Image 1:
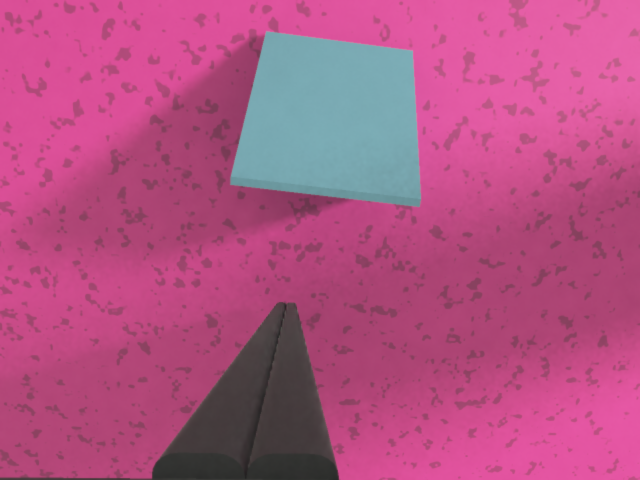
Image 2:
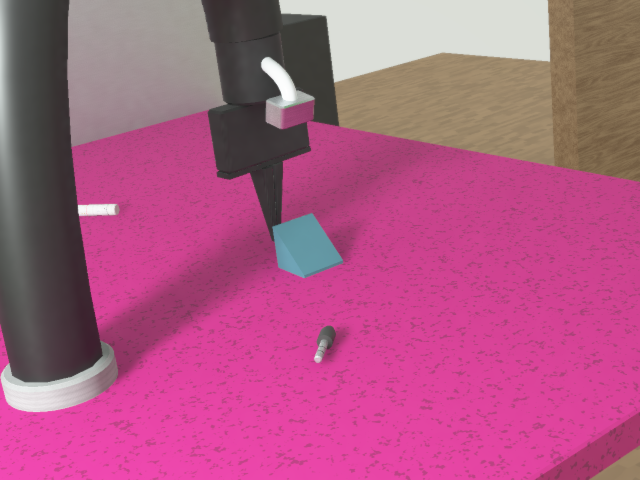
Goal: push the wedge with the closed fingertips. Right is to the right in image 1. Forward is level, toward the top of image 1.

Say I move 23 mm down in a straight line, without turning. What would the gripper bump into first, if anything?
The table
